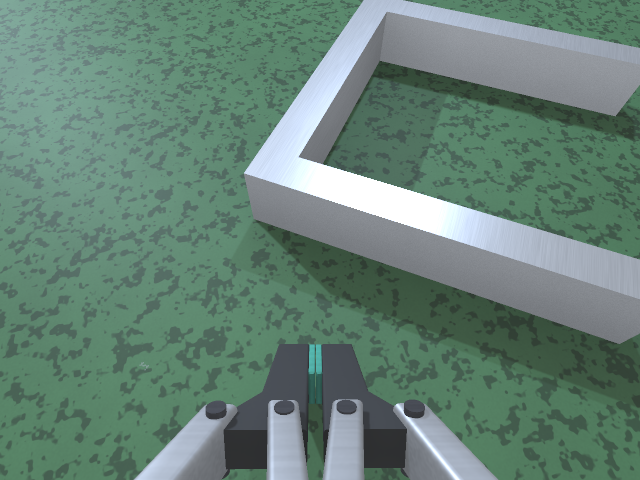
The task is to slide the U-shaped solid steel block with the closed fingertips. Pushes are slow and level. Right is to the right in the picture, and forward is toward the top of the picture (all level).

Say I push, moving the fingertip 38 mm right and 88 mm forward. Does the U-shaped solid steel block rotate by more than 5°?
No.
